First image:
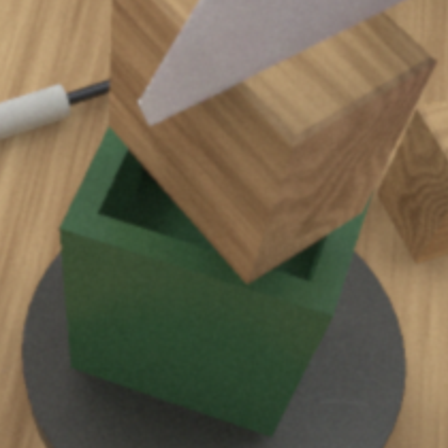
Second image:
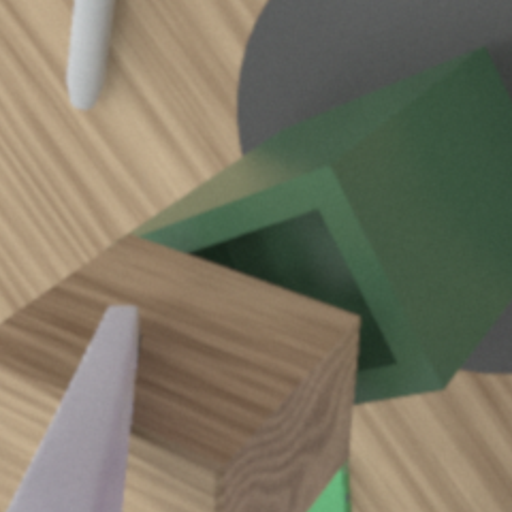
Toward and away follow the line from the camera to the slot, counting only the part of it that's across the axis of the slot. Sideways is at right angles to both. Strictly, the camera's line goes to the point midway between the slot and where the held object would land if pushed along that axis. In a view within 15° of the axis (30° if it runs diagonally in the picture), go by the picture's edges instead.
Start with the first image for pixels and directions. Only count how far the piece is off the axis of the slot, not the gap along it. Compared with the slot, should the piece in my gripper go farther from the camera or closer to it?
It should go farther from the camera.
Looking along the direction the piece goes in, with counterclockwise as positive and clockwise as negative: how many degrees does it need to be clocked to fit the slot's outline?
34°
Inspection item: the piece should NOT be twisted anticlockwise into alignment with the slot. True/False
False
